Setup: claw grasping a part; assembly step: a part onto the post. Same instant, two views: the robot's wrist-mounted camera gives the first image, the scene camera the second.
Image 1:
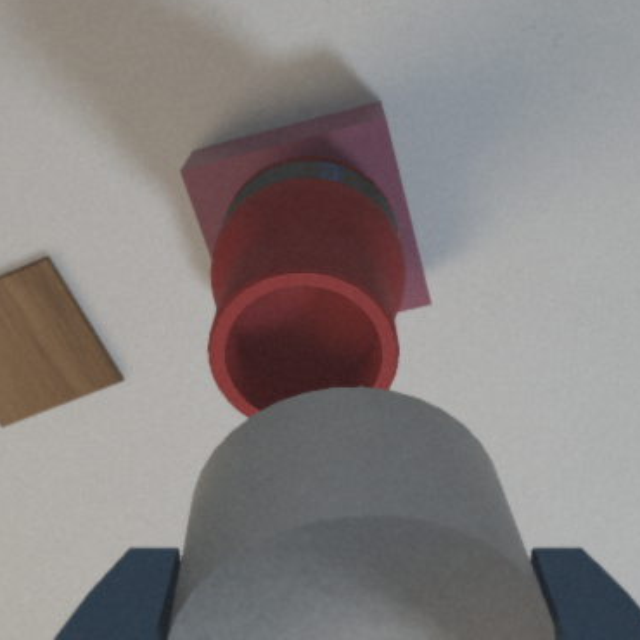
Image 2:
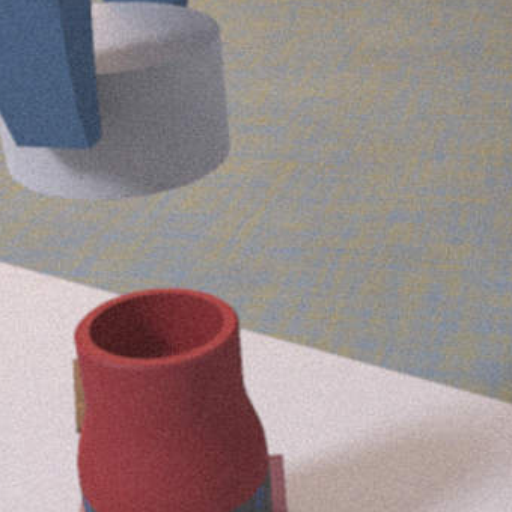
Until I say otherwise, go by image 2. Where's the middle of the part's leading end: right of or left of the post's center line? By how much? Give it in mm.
Left, 2.6 mm
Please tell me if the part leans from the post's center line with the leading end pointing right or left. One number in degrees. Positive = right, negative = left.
1
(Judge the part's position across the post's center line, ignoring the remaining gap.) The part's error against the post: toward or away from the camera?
Toward
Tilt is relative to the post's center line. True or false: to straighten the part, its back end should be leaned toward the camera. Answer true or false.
false
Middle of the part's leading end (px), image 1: (347, 518)
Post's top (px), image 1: (303, 356)
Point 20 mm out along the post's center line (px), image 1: (299, 424)
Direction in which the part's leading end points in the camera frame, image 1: [-0.04, -0.36, 0.93]
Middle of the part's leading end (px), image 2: (120, 153)
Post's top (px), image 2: (156, 324)
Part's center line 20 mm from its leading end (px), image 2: (104, 46)
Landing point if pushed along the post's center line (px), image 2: (146, 340)
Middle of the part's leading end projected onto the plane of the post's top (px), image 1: (342, 356)
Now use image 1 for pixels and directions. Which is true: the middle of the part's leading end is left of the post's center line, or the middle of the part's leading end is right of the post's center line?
Right
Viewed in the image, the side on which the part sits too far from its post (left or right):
Right
